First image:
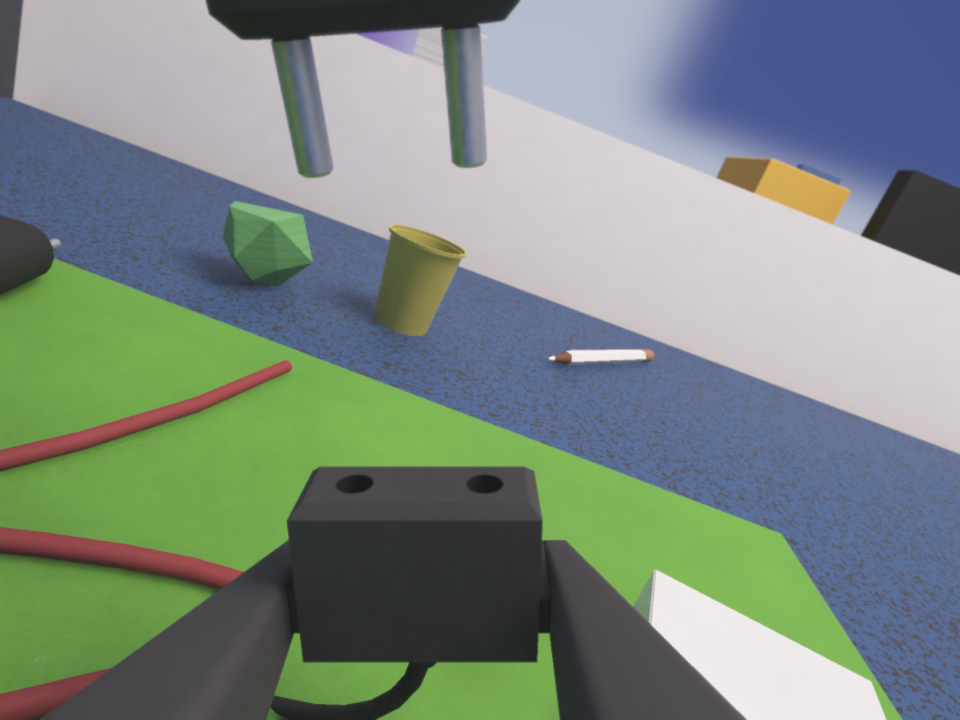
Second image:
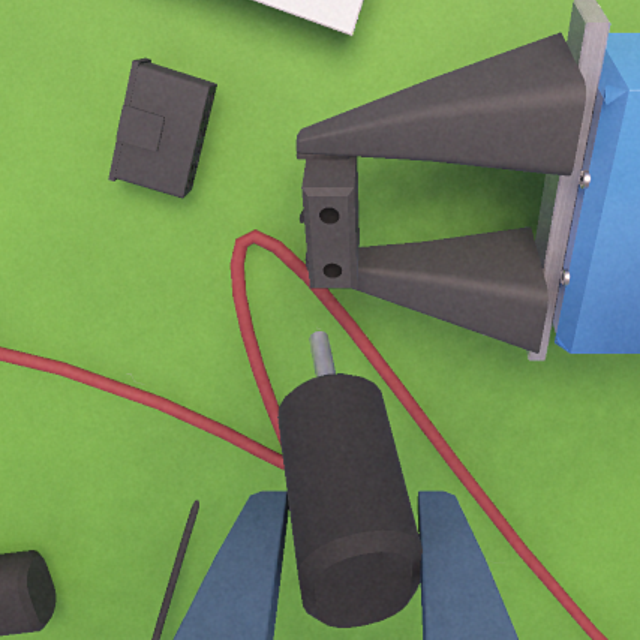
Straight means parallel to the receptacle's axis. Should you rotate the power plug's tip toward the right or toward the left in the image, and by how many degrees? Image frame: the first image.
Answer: Toward the left, 5°
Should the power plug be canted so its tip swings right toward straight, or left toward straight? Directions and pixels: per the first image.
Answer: Left
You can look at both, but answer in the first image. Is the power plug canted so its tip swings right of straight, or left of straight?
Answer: Right
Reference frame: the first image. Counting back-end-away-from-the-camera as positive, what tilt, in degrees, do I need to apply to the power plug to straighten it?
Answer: 11 degrees
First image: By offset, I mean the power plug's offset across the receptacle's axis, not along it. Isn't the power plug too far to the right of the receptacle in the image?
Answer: No
